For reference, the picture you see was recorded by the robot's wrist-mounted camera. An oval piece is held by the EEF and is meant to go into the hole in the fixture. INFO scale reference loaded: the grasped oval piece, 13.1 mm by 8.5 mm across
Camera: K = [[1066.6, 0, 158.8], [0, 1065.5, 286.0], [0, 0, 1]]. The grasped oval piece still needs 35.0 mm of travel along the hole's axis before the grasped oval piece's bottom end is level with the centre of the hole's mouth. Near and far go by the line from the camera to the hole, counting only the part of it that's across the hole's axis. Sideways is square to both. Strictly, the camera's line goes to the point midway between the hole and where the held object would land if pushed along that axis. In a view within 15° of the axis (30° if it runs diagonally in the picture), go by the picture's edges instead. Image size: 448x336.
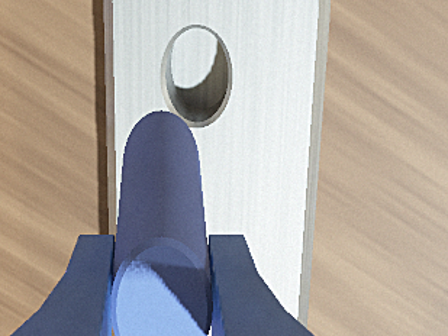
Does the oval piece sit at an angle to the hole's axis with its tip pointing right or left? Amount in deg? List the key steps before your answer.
Tip at (161, 166)
30 mm back along its center line: (161, 293)
If it were straight, that would be at (110, 290)
The difference has a component of 48.1 px right
At about 11.77 px/mm, that's 48.1 / 11.77 = 4.1 mm
Its tail end leans asin(4.1 / 30) = 8° that way, so its tip points left
So: 8 deg left
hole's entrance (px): (196, 77)
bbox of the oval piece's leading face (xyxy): [127, 114, 195, 215]
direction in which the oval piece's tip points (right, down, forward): [0.00, -0.46, 0.89]
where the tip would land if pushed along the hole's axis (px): (197, 76)
